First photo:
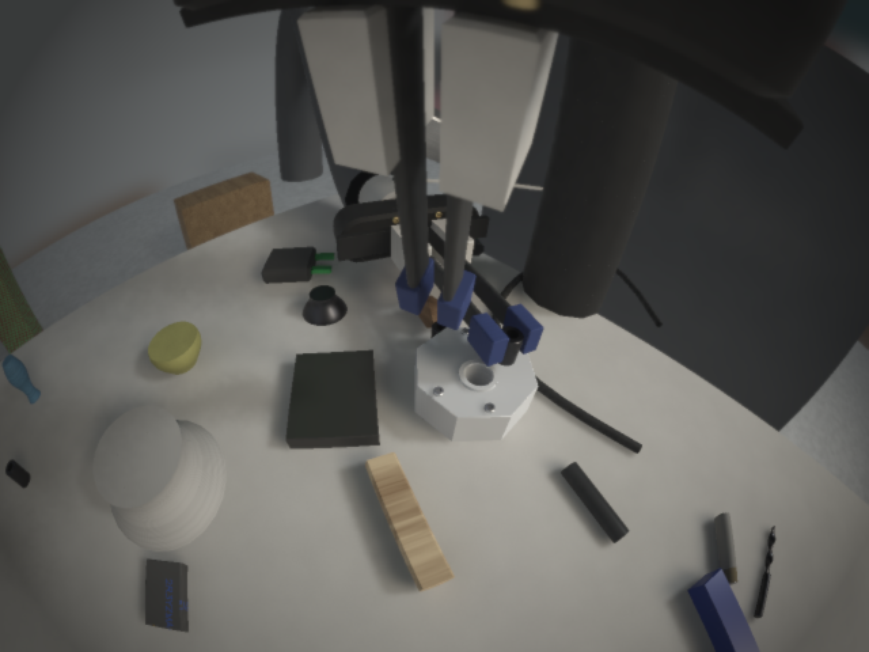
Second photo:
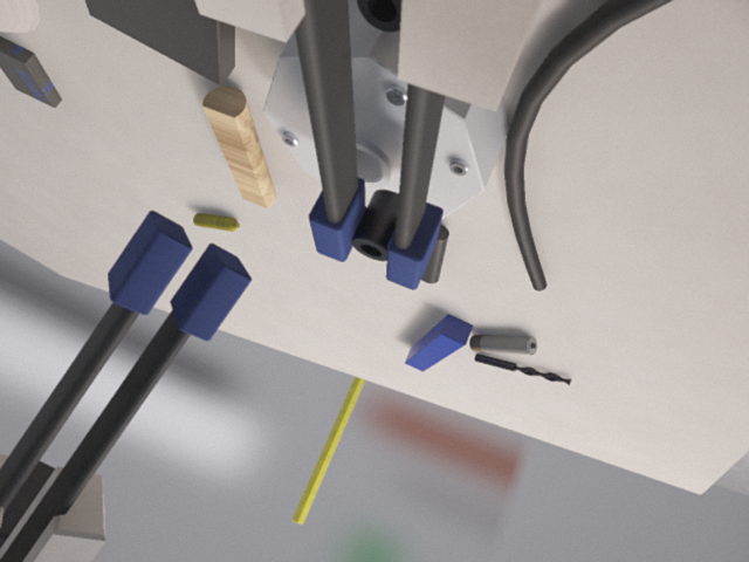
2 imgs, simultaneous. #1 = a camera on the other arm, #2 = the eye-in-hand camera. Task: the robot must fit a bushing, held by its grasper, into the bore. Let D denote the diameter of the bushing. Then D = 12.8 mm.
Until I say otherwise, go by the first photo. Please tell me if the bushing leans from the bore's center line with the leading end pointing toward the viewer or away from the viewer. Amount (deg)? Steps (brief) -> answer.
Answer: Leading end at (504, 357)
10 mm back along its center line: (508, 344)
If it were straight, that would be at (508, 343)
The difference has a component of 0.0 px toward the viewer
At about 1.29 px/mm, that's 0.0 / 1.29 = 0.0 mm
Its tail end leans asin(0.0 / 10) = 0° that way
=> 0 deg
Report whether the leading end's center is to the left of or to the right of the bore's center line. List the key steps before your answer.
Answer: Leading end at (504, 357), bore at (478, 374)
Gap along the axis ≈ 7.8 mm
Pushed straight in, it lands at (501, 366)
Its miss has a component of 19.5 px to the right
Scale that way ≈ 1.83 px/mm
Offset = 19.5 / 1.83 = 10.7 mm
=> right
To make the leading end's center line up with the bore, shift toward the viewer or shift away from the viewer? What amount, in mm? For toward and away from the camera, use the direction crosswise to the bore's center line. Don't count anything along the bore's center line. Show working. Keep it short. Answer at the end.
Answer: The first photo: leading end at (504, 357), bore at (478, 374)
The second photo: leading end at (392, 202), bore at (358, 165)
Let g be the gap along the axis, d the offset away from the first photo's camera, and s the offset to the right in the first photo
s ≈ 10.7 mm
In the first photo it looks 12.1 mm out along the axis: 0.67 g + 0.74 d - 0.03 s = 12.1
In the second photo it looks 4.7 mm out along the axis: 0.86 g - 0.46 d + 0.23 s = 4.7
Solving: g = 7.8 mm, d = 9.7 mm
=> 9.7 mm toward
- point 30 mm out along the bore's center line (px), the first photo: (489, 332)
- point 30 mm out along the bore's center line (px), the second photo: (316, 246)
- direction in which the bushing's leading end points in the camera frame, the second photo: [0.38, -0.86, 0.33]
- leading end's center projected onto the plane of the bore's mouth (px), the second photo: (402, 181)
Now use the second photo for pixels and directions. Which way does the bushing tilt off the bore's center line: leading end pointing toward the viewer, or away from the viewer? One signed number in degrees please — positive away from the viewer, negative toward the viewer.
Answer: -1
